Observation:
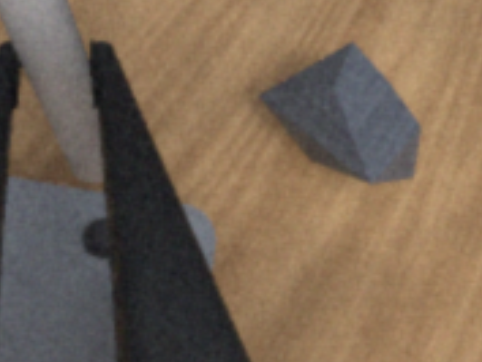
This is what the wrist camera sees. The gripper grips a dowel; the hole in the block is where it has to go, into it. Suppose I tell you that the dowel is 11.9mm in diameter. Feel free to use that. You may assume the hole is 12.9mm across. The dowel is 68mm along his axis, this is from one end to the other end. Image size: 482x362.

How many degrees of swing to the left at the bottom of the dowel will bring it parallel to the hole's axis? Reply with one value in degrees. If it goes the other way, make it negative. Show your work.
Bottom at (97,161)
50 mm back along its center line: (35,12)
If it were straight, that would be at (72,7)
The difference has a component of 37.7 px to the left
At about 5.8 px/mm, that's 37.7 / 5.8 = 6.5 mm
Its back end leans asin(6.5 / 50) = 7° that way, so its bottom points to the right
Final answer: 7
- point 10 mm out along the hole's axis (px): (103,220)
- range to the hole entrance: 19.8 cm
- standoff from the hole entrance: 42.0 mm
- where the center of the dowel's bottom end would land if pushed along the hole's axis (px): (110,240)
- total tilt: 8°
